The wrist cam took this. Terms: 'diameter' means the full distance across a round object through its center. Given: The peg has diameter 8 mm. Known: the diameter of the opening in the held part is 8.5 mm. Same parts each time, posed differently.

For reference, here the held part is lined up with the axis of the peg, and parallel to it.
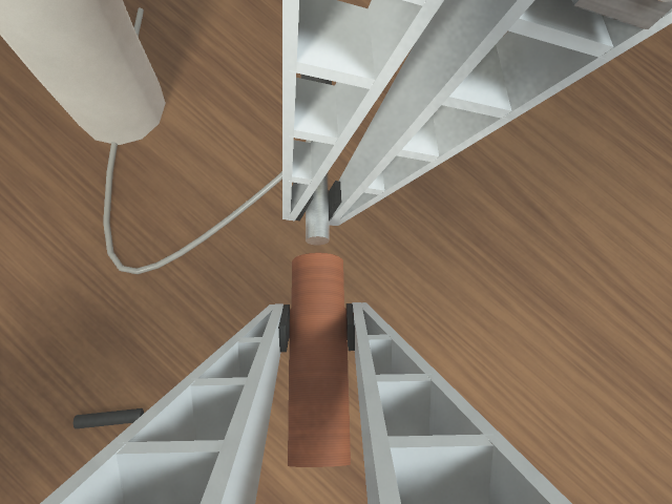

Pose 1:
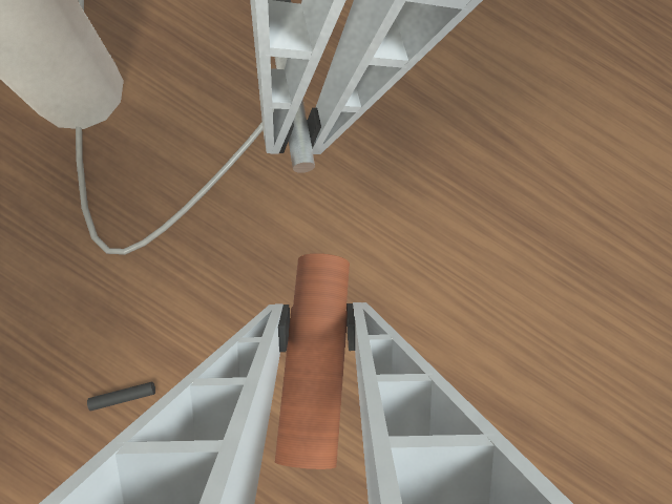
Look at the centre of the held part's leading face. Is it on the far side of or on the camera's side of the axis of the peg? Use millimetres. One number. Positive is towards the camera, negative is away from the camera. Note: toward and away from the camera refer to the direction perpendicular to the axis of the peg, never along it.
0.8

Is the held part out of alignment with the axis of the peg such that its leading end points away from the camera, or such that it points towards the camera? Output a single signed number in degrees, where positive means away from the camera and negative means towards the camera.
0
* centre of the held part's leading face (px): [323, 260]

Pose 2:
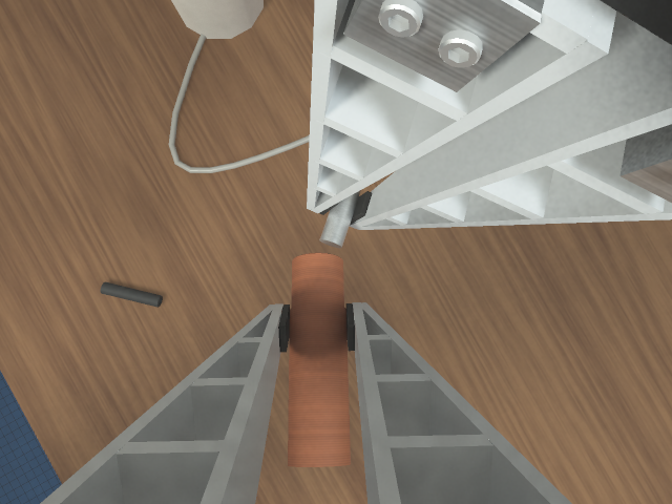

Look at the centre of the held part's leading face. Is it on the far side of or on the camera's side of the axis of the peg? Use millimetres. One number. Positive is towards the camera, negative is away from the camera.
0.9

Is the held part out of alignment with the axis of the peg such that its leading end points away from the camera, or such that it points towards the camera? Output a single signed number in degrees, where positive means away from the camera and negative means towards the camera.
12
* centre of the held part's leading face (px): [317, 261]

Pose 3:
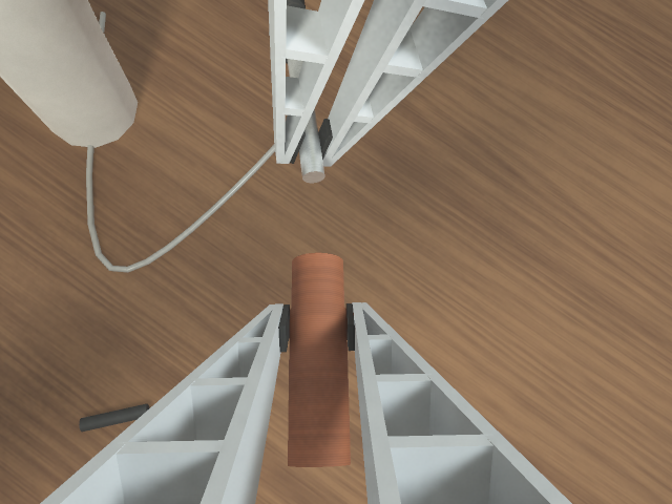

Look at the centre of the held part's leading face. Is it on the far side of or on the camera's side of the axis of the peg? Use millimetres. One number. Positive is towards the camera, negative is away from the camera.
-2.5

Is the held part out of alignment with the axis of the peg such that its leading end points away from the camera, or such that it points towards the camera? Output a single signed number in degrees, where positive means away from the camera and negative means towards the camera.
-1
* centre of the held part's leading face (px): [317, 261]

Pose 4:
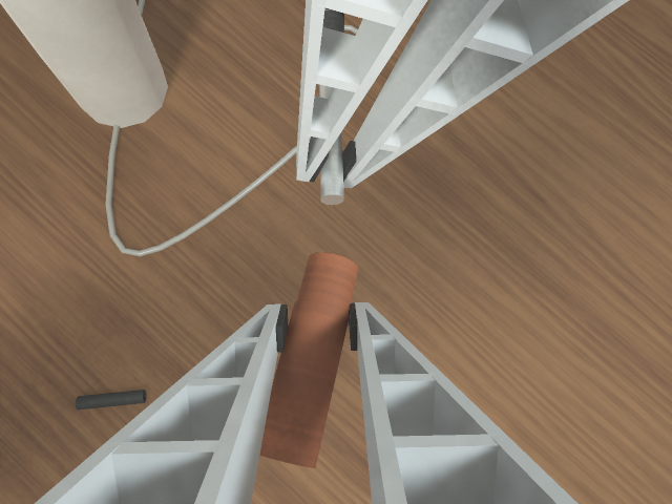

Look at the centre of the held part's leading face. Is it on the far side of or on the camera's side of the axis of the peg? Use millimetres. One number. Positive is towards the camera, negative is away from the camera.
-4.3

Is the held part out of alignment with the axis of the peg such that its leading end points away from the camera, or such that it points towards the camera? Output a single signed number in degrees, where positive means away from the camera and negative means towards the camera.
2
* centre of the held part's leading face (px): [333, 262]

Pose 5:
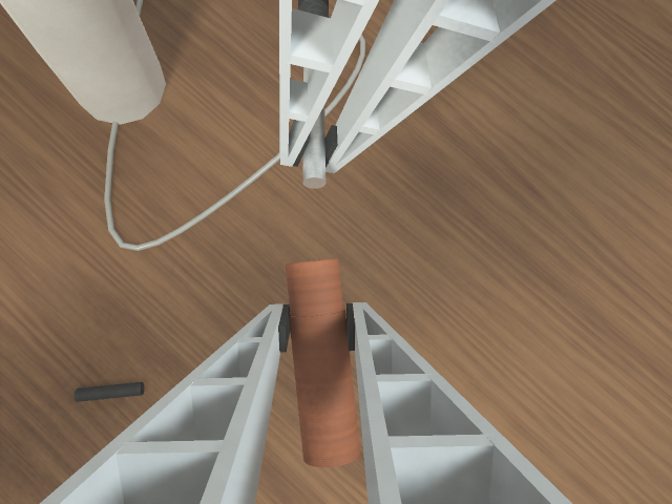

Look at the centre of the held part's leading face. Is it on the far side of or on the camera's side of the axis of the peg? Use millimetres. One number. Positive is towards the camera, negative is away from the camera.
2.7

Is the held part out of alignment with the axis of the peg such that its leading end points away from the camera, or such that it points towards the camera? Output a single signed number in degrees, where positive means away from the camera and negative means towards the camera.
-20
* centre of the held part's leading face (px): [311, 260]

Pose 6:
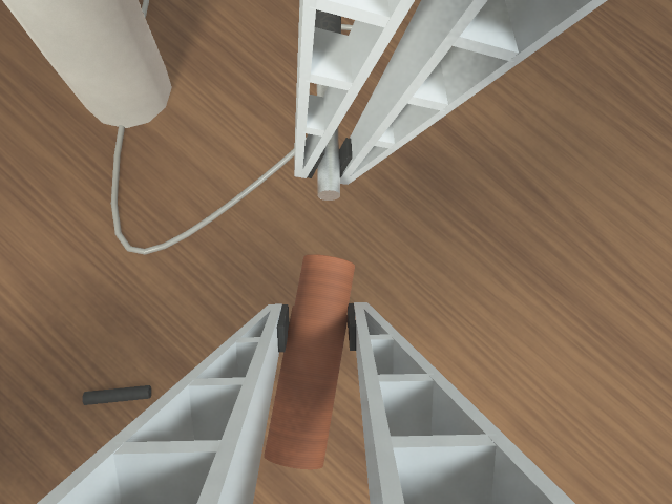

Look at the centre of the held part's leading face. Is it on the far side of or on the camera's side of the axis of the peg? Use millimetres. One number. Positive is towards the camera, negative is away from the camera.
2.5

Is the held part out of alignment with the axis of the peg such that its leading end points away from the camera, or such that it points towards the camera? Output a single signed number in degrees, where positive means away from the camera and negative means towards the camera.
-9
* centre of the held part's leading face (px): [329, 260]

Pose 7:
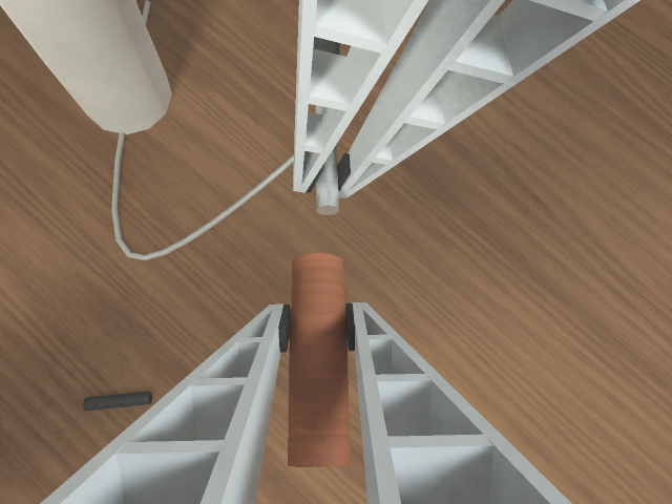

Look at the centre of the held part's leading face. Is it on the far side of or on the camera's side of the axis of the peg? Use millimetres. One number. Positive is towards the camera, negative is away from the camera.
3.5

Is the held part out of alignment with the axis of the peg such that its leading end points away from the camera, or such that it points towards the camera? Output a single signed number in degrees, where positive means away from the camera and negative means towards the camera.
0
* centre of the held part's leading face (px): [317, 261]
